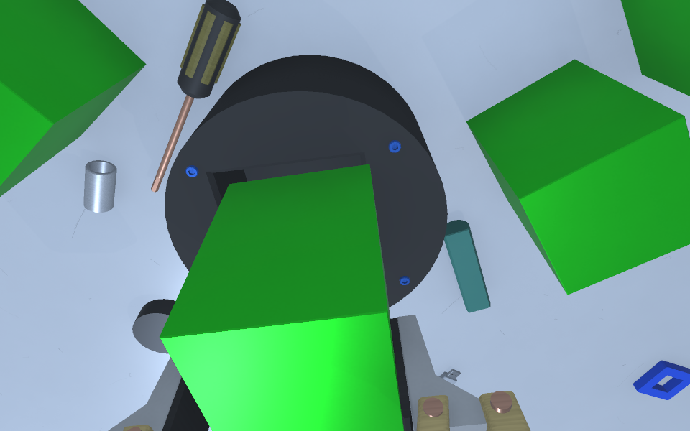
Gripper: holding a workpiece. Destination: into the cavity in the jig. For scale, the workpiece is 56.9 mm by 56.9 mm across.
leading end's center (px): (312, 231)
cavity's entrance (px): (299, 228)
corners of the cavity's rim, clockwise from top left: (211, 175), (360, 157), (374, 273), (248, 286)
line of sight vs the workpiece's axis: 35°
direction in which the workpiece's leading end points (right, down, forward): [-0.01, -0.54, 0.84]
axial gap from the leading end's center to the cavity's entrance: 3 mm
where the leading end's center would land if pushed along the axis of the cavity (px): (312, 227)
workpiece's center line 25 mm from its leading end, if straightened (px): (308, 269)
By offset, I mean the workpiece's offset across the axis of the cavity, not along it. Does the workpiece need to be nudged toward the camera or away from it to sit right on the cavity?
Away from it
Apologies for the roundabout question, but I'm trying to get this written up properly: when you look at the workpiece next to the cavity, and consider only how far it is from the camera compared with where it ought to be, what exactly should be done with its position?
Move it farther from the camera
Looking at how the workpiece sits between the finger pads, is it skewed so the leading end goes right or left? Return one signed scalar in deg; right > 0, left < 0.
0
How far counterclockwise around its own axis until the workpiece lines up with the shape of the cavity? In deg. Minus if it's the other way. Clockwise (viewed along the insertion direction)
-1
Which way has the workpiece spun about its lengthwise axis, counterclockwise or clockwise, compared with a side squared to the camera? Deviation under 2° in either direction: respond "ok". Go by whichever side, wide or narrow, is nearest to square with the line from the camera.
counterclockwise
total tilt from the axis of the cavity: 0°
